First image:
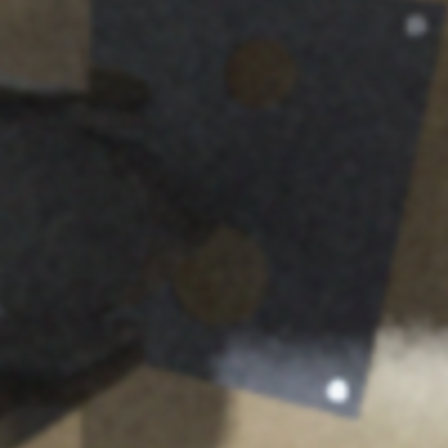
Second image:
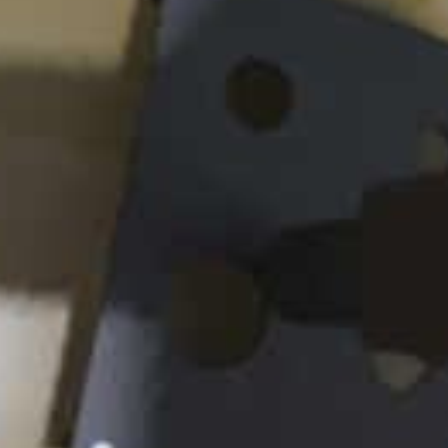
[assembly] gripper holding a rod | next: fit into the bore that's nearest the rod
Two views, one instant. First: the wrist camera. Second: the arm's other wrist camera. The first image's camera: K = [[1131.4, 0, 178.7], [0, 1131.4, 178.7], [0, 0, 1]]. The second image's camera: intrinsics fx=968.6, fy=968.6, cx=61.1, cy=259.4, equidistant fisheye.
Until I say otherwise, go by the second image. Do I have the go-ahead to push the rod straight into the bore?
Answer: Not yet. Move the rod 8.0 mm down in the image and 13.6 mm towards the camera. Then guide it straight in.
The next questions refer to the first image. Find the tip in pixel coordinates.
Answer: [172, 215]
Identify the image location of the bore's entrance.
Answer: [217, 275]
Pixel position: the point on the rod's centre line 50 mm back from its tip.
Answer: [97, 221]
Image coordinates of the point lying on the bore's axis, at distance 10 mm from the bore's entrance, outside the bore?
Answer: [208, 280]
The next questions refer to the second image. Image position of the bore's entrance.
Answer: [217, 313]
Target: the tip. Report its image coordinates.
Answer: [304, 274]
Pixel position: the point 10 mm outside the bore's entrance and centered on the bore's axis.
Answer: [238, 315]
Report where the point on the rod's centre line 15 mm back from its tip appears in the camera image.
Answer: [344, 273]
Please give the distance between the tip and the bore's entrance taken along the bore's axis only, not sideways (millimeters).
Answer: 10.5 mm
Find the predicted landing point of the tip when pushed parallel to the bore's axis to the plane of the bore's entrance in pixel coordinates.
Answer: [280, 275]
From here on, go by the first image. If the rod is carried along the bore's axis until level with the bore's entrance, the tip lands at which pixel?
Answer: [183, 213]
